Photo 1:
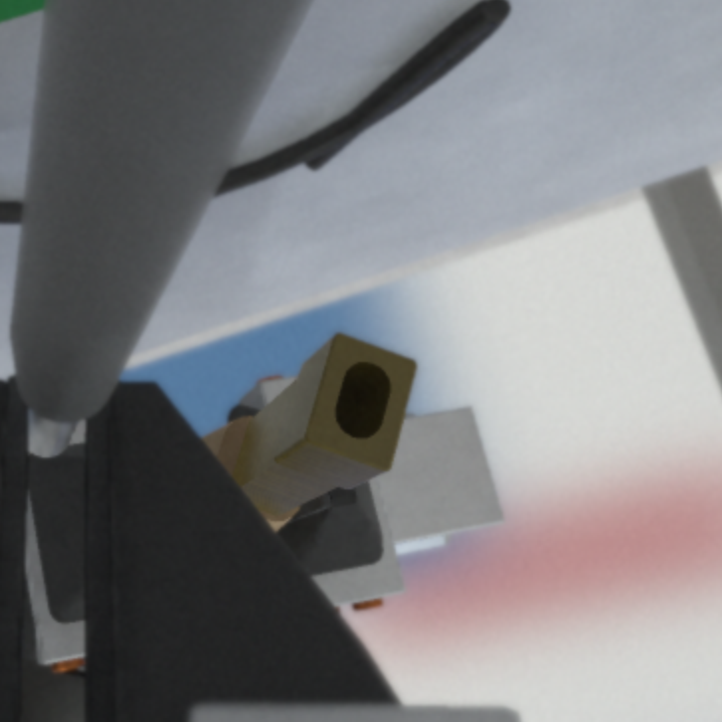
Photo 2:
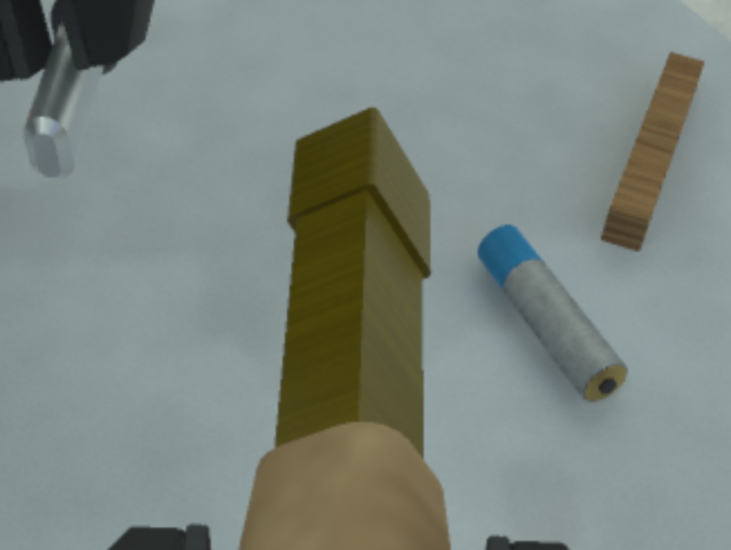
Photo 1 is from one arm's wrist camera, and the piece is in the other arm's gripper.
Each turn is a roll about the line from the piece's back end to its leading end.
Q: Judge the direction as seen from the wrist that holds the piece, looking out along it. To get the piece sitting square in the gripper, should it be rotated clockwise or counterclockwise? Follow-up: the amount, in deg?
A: clockwise, 30.2°
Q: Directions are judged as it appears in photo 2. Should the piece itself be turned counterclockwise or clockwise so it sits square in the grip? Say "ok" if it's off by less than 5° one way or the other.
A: clockwise
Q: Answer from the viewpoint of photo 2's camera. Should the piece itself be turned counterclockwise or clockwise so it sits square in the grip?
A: clockwise
